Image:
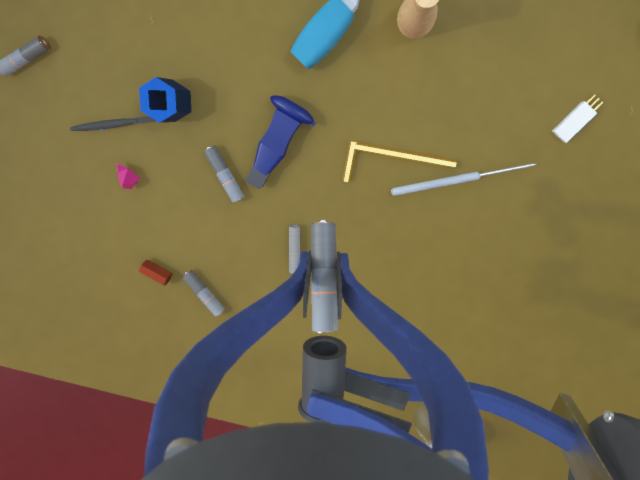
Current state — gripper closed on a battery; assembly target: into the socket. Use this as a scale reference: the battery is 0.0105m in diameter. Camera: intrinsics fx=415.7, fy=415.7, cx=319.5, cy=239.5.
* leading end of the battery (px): (325, 331)
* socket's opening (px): (324, 347)
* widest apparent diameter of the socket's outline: 27 px
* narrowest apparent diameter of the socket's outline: 15 px
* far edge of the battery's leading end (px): (325, 329)
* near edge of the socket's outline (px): (324, 354)
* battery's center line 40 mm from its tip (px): (323, 233)
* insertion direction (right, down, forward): [-0.03, 0.95, 0.31]
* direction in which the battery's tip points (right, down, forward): [0.02, 0.99, -0.11]
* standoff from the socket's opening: 9.1 mm
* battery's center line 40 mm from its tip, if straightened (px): (328, 237)
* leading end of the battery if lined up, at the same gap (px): (325, 327)
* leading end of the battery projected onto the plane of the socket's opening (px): (324, 350)
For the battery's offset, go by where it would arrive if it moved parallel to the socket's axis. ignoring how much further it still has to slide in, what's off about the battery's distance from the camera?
it's too close
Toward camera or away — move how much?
2.6 mm away from the camera.
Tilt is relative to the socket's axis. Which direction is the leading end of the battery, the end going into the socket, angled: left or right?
right
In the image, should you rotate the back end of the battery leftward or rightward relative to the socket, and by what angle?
Rightward, 3°
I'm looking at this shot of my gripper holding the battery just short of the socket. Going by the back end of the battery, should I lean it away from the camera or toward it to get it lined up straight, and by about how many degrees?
Toward the camera, 24°
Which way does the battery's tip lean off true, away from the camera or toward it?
Toward
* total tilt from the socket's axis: 24 degrees
